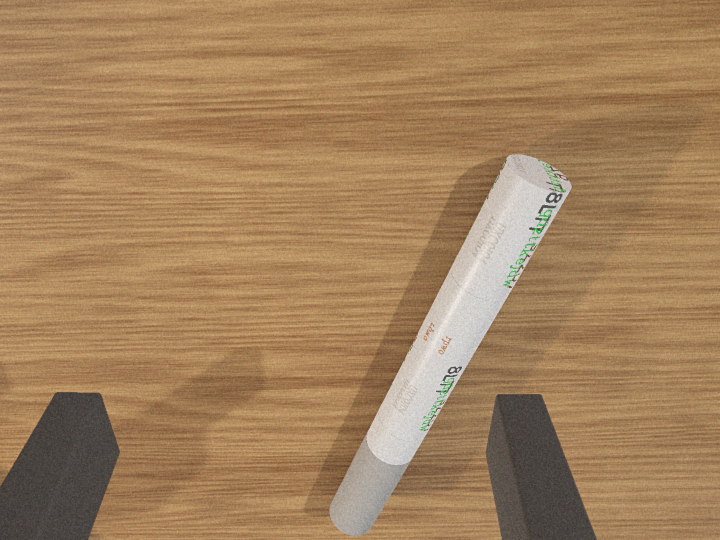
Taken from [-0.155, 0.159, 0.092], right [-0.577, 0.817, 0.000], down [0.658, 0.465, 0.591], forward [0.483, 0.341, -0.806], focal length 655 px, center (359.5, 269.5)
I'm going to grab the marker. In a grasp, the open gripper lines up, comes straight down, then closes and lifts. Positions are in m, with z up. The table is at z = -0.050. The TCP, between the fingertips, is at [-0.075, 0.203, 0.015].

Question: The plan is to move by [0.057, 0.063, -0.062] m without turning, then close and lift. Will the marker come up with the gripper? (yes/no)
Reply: yes

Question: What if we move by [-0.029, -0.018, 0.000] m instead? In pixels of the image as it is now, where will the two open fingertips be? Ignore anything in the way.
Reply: [68, 269] and [527, 271]

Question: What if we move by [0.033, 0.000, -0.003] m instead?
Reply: [51, 501] and [379, 503]

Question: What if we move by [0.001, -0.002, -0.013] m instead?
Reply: [118, 367] and [465, 369]
